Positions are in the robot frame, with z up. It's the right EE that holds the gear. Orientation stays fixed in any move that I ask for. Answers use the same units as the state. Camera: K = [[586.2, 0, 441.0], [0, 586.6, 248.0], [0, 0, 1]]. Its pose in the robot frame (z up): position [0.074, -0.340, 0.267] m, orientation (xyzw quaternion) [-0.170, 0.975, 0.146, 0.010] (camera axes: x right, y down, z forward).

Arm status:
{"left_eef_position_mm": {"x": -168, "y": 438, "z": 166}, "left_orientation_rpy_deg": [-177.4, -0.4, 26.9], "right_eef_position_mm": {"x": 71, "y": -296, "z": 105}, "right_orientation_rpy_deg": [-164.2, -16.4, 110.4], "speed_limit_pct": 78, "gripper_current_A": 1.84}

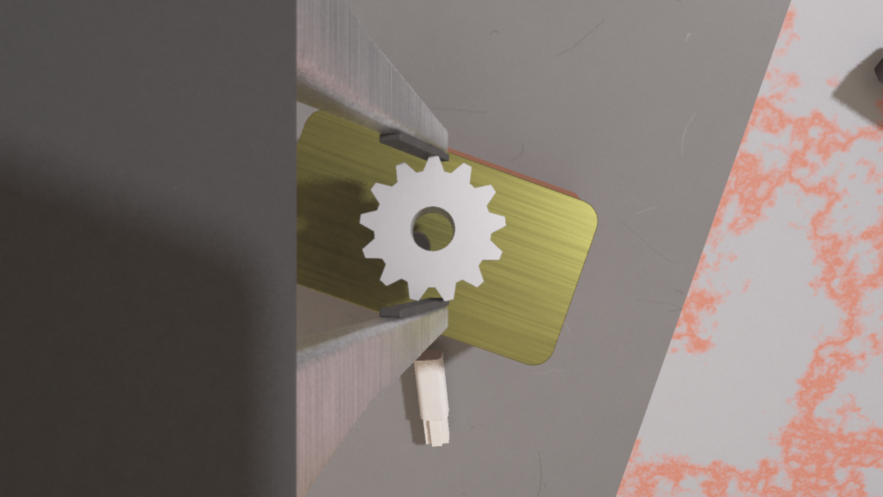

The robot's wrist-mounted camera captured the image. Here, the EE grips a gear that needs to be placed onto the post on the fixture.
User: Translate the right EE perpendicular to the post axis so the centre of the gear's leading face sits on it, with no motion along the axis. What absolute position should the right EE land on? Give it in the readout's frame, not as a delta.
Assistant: {"x": 75, "y": -291, "z": 107}
